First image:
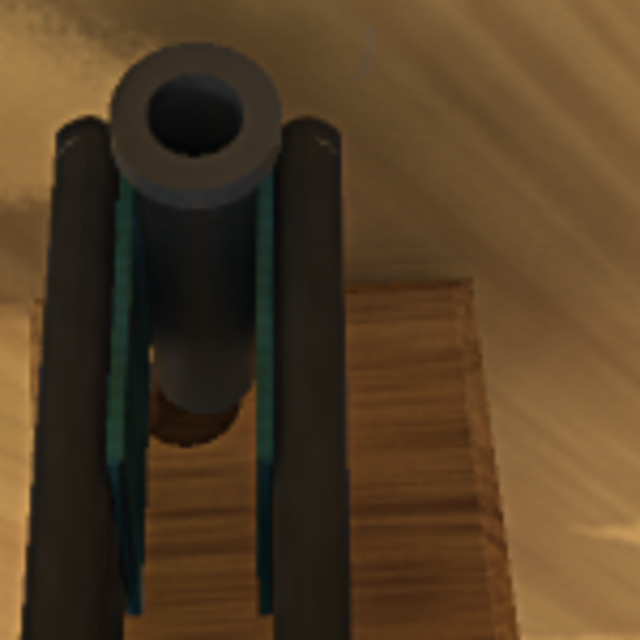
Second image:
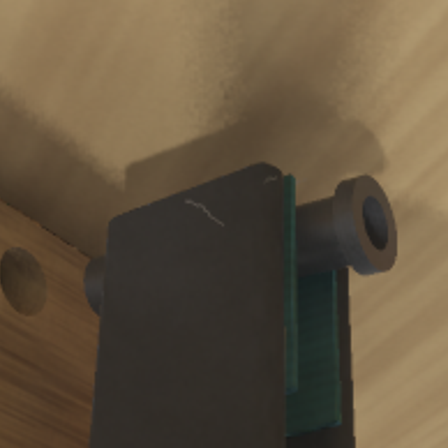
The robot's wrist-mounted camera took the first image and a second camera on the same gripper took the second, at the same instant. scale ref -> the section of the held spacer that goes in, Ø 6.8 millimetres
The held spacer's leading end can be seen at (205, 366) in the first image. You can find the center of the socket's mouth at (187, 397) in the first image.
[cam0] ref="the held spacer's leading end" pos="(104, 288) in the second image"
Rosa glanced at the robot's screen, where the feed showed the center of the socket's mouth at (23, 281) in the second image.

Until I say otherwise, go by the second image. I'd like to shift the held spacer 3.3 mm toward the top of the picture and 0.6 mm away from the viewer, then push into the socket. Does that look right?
No. Swing the held spacer's tail end 3.3° toward the top of the picture and 2.1° away from the viewer, pivoting on its tip. Then make that move, and push it straight in.
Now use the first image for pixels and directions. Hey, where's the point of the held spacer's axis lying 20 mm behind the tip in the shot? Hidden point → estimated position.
(199, 221)
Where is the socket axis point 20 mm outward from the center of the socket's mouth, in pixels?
(176, 250)
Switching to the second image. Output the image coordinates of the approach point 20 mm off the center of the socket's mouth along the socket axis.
(174, 231)
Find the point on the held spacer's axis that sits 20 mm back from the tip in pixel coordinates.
(267, 249)
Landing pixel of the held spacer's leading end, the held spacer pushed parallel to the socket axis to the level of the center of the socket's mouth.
(30, 311)
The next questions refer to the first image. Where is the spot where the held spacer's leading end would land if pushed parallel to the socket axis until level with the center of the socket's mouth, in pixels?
(209, 435)
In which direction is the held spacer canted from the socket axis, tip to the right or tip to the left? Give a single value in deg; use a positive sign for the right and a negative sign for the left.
-0.2
